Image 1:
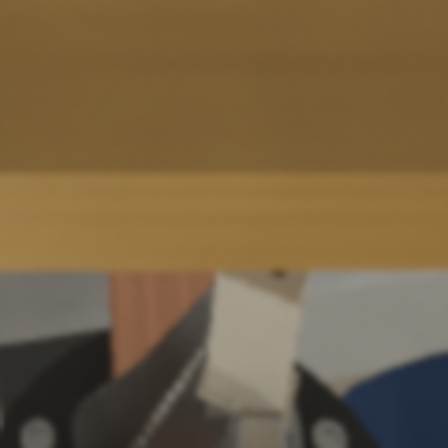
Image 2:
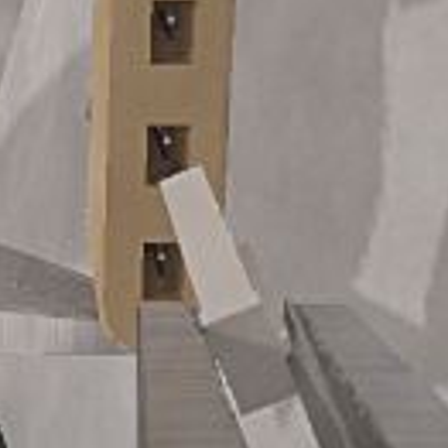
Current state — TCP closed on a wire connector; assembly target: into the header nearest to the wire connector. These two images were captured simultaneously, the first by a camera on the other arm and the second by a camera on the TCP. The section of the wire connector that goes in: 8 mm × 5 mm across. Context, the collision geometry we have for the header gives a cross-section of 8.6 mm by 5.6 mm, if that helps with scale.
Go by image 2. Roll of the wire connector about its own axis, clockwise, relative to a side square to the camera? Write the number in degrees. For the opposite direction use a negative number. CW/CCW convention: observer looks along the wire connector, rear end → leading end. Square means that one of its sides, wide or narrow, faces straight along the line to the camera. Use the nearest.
-3

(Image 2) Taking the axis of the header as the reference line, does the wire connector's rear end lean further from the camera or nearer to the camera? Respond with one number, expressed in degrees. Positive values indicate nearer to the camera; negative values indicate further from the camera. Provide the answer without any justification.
2

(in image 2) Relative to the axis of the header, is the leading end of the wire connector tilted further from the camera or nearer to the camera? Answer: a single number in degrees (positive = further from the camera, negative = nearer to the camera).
2

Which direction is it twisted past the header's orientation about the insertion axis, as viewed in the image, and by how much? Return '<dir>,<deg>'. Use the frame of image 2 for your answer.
counterclockwise,24

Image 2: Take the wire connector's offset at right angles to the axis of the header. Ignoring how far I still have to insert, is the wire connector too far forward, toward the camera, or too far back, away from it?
It's too far forward.

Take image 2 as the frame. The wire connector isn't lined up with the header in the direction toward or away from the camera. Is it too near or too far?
Too near

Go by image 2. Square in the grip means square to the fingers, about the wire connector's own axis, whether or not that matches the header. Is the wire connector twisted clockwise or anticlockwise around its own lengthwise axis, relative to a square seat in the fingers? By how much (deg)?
24° anticlockwise

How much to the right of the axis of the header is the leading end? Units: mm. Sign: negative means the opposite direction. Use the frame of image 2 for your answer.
1.0
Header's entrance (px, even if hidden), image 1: [251, 170]
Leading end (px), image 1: [265, 263]
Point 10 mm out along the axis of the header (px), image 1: [240, 226]
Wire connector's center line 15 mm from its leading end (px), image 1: [255, 332]
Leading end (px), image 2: [192, 202]
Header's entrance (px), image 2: [168, 155]
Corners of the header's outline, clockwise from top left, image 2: [147, 124], [190, 124], [188, 185], [145, 186]
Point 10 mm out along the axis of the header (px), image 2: [180, 195]
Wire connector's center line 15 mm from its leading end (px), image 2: [219, 274]
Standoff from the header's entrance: 17.3 mm
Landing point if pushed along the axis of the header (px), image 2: [169, 132]
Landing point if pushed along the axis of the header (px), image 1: [287, 170]

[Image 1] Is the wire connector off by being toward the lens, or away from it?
Away from the lens, 1.1 mm.

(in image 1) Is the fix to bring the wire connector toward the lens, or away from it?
Toward the lens, 1.1 mm.
